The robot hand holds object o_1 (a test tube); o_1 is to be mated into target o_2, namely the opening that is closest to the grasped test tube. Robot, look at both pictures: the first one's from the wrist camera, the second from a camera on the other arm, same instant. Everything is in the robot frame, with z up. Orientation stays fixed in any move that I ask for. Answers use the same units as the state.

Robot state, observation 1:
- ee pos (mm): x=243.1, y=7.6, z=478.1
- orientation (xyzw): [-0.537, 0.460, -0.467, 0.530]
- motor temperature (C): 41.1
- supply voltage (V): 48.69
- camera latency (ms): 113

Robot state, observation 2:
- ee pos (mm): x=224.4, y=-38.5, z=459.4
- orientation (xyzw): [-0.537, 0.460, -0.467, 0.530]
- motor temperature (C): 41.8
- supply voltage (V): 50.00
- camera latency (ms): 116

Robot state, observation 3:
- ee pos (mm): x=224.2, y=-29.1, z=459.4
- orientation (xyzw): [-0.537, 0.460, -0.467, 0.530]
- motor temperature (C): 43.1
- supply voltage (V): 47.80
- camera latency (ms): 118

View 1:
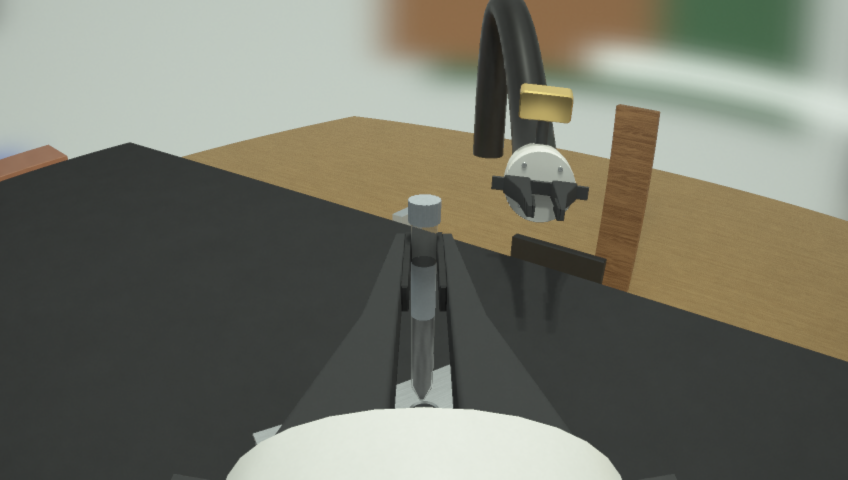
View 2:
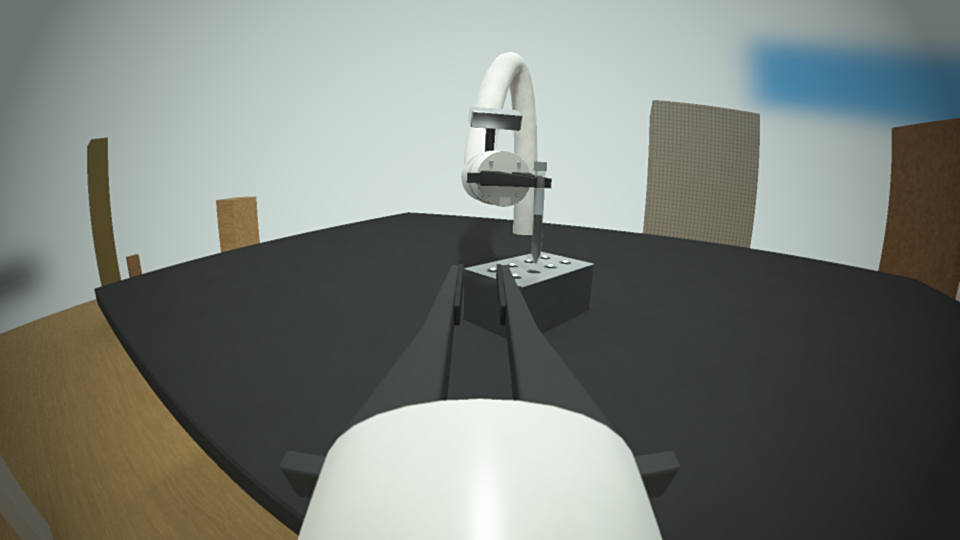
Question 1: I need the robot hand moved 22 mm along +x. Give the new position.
x=246.2, y=-29.1, z=459.4
